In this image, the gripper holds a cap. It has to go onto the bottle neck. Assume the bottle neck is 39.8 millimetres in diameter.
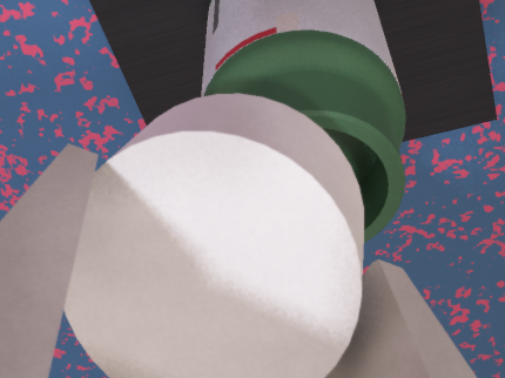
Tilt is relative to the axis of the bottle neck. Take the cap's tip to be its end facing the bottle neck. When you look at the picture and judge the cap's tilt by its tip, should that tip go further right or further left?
The tip should go further left.

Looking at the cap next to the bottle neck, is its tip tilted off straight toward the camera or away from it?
Its tip is tilted off away from the camera.

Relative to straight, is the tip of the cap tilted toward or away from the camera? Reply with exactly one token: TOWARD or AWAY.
AWAY

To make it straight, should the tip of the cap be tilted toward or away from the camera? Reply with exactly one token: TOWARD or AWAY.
TOWARD

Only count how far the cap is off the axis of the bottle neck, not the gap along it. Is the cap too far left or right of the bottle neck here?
left

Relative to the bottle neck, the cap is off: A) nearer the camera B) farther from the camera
A

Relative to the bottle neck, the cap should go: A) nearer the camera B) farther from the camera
B

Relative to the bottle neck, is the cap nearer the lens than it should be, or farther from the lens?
Nearer
